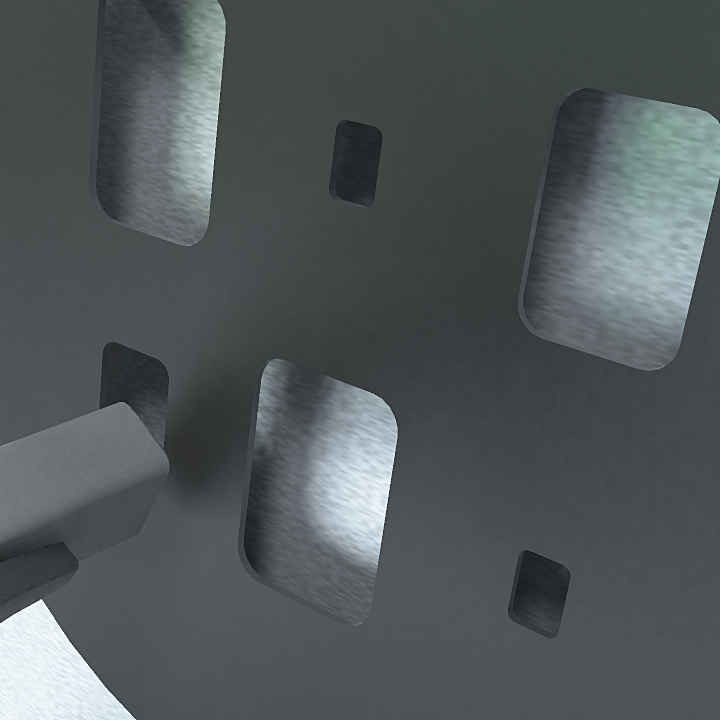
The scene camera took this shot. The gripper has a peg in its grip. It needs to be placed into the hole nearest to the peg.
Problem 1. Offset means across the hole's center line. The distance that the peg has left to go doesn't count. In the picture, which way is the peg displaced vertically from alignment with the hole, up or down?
Down
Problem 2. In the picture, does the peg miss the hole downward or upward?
It misses downward in the picture.
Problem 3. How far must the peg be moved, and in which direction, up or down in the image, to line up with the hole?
9.8 mm up
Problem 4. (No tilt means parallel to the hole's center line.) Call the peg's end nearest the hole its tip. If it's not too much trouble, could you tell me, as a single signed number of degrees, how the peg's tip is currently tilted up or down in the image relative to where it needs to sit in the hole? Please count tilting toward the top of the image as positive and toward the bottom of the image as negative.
+2°
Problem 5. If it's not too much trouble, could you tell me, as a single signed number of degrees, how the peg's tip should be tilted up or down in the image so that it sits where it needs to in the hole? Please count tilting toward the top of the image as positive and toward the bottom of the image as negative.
-2°
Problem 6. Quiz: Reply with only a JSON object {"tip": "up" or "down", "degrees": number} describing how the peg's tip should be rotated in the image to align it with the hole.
{"tip": "down", "degrees": 2}
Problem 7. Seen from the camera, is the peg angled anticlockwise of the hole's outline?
No
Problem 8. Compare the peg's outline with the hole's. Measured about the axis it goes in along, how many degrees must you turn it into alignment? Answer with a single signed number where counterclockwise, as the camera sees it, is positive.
+28 degrees
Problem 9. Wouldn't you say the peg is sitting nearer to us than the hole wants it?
Yes
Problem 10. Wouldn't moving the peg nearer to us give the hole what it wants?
No
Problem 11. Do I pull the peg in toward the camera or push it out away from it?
Push it out away from the camera, 5.3 mm.
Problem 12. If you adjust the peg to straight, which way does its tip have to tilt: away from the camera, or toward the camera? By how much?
Away from the camera, 10 degrees
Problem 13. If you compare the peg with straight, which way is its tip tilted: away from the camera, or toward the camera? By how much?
Toward the camera, 10 degrees
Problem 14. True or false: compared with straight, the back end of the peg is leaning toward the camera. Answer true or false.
false
